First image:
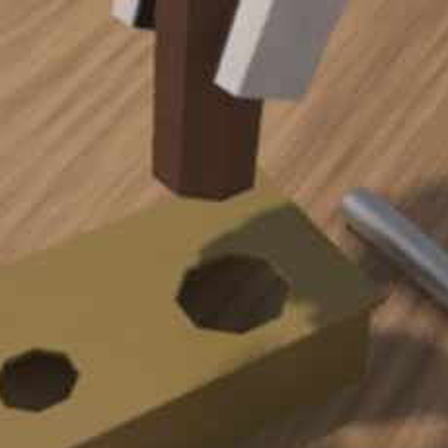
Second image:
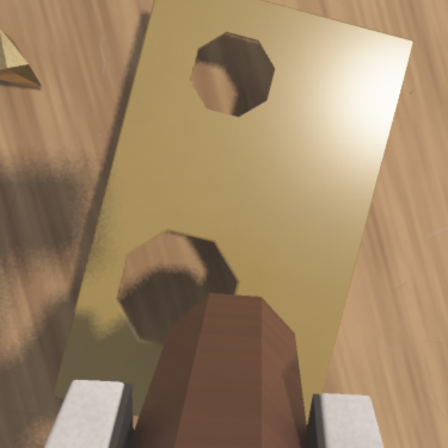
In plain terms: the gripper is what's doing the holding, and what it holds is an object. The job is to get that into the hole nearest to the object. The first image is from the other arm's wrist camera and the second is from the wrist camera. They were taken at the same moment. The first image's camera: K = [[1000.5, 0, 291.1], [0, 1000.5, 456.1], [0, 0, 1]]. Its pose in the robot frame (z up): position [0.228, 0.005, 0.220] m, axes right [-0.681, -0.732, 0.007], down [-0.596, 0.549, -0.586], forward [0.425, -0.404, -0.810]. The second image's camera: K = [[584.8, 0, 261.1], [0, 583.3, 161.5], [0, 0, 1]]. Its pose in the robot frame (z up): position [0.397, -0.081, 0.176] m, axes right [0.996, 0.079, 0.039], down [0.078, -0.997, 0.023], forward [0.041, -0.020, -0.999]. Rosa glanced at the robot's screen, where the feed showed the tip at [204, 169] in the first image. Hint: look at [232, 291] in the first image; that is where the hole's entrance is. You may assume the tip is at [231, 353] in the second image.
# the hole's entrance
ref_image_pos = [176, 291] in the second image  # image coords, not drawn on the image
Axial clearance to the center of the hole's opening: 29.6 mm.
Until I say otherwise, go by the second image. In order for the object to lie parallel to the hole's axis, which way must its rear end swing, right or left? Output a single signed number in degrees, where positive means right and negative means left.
0
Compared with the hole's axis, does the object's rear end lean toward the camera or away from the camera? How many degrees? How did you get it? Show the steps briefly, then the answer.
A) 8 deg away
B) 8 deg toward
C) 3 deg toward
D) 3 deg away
If it were straight, the object would be seen about 19° from end-on
It's seen about 27° from end-on
Its rear end leans 27 - 19 = 8° away from the camera, so its tip points toward the camera
Final answer: A
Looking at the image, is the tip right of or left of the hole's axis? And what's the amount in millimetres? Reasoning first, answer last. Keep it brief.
Tip at [231, 353], hole at [176, 291]
Gap along the axis ≈ 29.6 mm
Pushed straight in, it lands at [232, 313]
Its miss has a component of 59.7 px right
Scale that way ≈ 3.8 px/mm
Offset = 59.7 / 3.8 = 15.7 mm
Final answer: right, 15.7 mm
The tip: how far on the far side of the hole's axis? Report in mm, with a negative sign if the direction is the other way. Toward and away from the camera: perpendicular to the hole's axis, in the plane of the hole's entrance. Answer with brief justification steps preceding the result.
The second image: tip at [231, 353], hole at [176, 291]
The first image: tip at [204, 169], hole at [232, 291]
Let g be the gap along the axis, d the offset away from the second image's camera, and s the offset to the right in the second image
s ≈ 15.7 mm
In the second image it looks 7.5 mm out along the axis: 0.26 g + 0.95 d - 0.18 s = 7.5
In the first image it looks 31.6 mm out along the axis: 0.71 g + 0.36 d + 0.6 s = 31.6
Solving: g = 29.9 mm, d = 2.7 mm
Final answer: +2.7
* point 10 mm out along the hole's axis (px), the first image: [231, 264]
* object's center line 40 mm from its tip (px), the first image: [214, 21]
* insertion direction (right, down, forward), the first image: [-0.01, 0.59, 0.81]
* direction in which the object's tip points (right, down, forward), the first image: [-0.13, 0.64, 0.76]
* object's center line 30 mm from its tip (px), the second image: [222, 441]
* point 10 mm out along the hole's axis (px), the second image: [172, 301]
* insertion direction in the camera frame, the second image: [-0.04, -0.02, 1.00]
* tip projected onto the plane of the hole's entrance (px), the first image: [211, 254]
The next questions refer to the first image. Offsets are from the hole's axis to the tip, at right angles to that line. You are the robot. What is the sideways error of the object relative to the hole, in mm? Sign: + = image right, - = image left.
-5.3 mm
